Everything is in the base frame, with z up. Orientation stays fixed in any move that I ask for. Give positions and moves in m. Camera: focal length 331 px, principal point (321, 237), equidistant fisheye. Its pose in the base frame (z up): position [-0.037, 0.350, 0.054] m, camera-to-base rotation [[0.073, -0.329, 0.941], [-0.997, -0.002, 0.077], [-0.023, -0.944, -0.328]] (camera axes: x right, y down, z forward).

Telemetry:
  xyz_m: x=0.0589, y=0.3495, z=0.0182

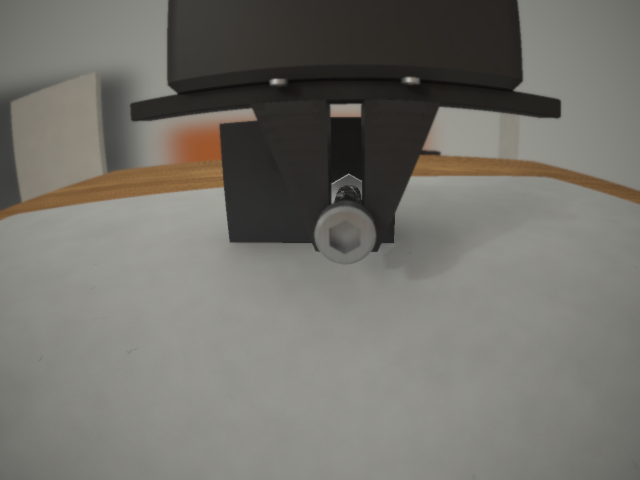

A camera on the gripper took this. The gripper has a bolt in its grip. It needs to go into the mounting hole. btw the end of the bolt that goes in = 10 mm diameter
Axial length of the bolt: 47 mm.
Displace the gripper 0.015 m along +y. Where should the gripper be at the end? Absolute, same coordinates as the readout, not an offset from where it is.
x=0.0589, y=0.3645, z=0.0182
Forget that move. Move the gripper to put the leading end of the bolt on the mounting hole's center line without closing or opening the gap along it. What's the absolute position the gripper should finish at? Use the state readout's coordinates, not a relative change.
x=0.0589, y=0.3493, z=0.0152
